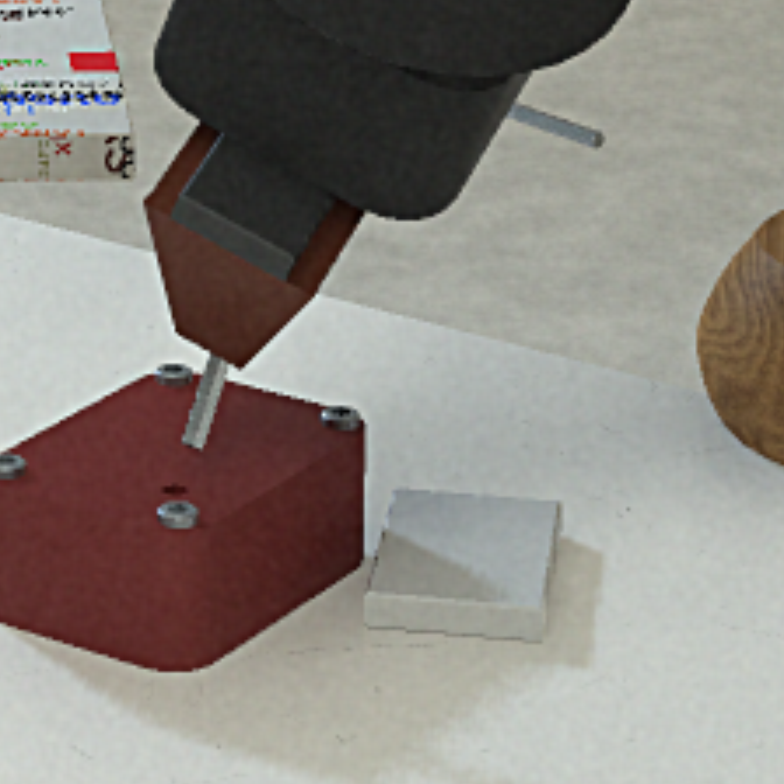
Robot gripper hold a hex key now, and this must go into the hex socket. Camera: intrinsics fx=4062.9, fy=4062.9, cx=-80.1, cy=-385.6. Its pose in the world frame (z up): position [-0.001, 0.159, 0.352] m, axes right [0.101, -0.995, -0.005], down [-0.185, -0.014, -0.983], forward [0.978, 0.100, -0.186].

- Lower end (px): (191, 447)
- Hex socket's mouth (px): (175, 490)
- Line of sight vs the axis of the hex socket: 67 degrees
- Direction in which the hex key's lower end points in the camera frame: [-0.33, 0.92, -0.21]
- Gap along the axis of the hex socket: 7 mm
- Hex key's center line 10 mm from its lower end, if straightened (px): (191, 390)
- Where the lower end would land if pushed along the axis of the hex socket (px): (190, 487)
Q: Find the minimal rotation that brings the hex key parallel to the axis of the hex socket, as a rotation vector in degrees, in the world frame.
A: [-17, -24, 0]
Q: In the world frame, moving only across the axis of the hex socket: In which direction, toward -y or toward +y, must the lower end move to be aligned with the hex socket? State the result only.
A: +y
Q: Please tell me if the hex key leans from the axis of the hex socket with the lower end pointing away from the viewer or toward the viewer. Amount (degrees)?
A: Toward, 25 degrees
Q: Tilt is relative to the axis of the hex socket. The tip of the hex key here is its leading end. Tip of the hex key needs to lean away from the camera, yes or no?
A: Yes
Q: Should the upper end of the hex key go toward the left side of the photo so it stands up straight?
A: Yes
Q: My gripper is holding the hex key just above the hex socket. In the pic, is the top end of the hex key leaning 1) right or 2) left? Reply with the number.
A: 1
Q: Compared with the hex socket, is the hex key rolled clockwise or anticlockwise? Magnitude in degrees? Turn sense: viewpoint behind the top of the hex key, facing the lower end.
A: Can't tell exactly from this view: somewhere between 16 degrees clockwise and 50 degrees anticlockwise. I'd look again from closer, or from another side.
